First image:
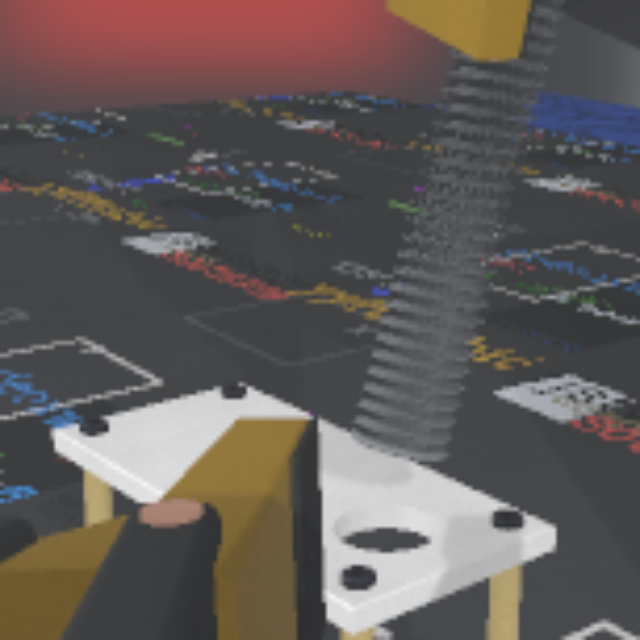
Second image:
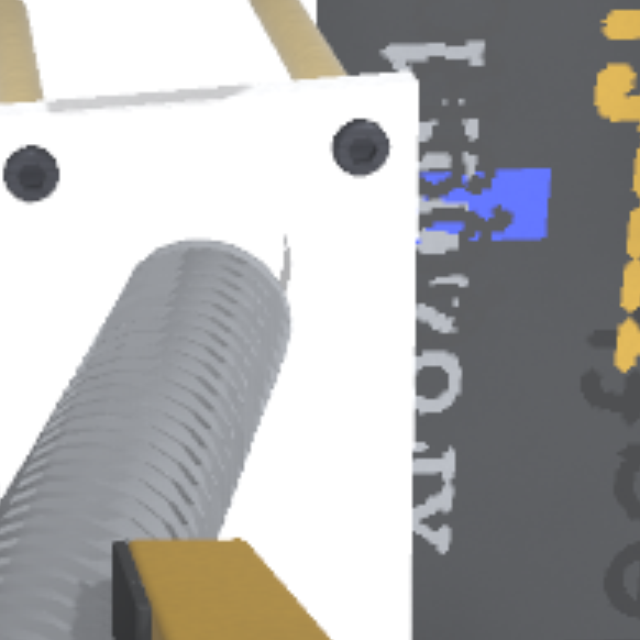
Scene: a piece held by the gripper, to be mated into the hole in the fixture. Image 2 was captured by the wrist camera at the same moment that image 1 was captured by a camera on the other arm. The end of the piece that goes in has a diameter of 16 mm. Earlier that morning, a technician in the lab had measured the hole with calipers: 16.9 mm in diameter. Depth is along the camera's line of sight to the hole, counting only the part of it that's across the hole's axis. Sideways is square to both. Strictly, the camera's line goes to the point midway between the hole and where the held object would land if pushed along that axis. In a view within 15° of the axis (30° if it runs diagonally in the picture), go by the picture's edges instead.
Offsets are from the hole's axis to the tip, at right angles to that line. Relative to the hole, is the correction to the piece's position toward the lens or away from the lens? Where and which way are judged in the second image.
Away from the lens
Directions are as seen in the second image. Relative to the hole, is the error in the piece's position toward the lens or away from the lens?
Toward the lens
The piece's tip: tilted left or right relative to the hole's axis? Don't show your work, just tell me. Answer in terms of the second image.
Right
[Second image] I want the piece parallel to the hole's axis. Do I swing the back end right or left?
Right
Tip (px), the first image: [398, 447]
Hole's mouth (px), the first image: [386, 527]
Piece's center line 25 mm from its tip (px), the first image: [438, 292]
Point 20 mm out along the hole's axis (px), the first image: [388, 409]
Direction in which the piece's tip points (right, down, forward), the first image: [-0.25, 0.96, 0.10]
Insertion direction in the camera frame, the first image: [-0.03, 0.95, 0.30]
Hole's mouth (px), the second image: [202, 270]
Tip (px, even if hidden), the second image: [206, 317]
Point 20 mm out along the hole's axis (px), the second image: [230, 354]
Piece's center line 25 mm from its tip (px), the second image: [150, 436]
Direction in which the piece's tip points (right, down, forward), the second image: [0.31, -0.41, 0.86]
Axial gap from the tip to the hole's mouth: 13.7 mm
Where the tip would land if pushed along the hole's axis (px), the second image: [188, 261]
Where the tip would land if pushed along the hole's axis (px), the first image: [396, 527]
